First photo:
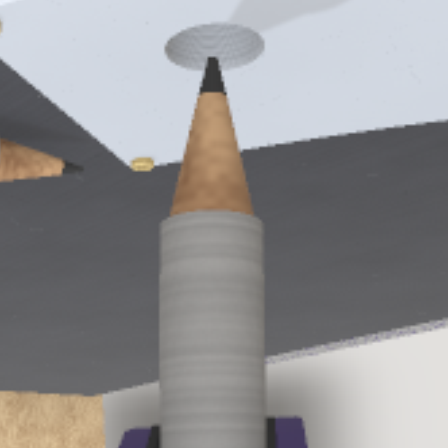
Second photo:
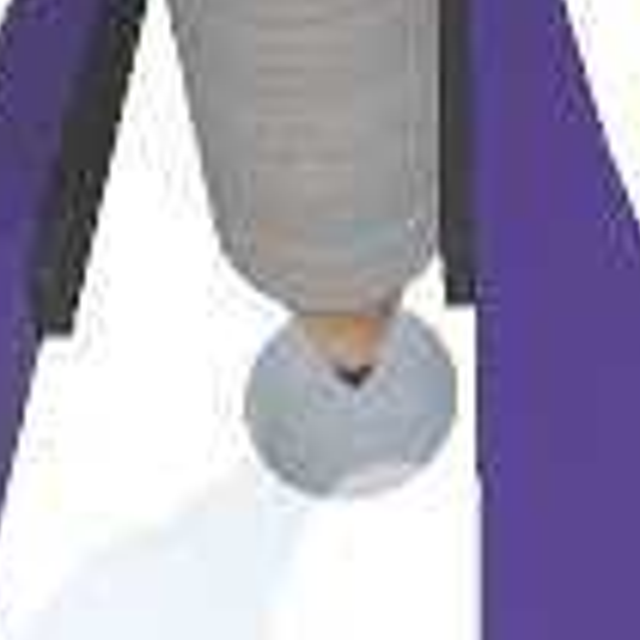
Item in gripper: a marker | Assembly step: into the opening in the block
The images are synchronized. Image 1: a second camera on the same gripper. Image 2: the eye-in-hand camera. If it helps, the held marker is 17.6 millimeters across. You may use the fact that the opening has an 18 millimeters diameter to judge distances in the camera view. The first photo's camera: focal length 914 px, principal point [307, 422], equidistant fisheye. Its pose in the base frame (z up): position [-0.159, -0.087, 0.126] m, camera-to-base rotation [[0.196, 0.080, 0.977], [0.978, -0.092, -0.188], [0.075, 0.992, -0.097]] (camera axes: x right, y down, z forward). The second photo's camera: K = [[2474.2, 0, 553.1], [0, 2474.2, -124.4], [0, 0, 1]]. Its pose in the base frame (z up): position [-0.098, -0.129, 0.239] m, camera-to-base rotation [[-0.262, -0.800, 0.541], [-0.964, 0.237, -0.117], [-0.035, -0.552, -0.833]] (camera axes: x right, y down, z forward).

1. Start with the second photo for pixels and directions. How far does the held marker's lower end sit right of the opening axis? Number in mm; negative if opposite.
0.7
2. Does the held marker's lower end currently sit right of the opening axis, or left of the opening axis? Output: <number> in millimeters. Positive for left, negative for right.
-0.7
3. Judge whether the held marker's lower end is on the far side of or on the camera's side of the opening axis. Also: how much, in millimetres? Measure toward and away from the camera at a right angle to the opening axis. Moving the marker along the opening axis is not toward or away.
Far side, 0.8 mm
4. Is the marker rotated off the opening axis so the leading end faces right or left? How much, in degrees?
Left, 3.2°
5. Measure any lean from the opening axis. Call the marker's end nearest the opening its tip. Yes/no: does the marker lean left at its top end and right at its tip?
no
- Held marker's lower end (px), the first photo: [212, 58]
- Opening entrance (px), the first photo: [214, 48]
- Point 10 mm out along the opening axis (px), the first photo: [217, 97]
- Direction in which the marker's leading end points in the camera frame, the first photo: [-0.02, -1.00, 0.08]
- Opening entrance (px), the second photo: [351, 396]
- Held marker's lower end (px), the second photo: [355, 378]
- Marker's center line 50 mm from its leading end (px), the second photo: [317, 74]
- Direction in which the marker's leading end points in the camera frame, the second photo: [-0.02, 0.57, 0.82]
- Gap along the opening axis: 1.6 mm
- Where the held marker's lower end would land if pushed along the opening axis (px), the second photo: [356, 386]
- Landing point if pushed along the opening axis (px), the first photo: [212, 51]
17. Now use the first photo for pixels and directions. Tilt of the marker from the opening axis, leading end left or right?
Right
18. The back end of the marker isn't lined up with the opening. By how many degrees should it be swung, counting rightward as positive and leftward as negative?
+2.9°
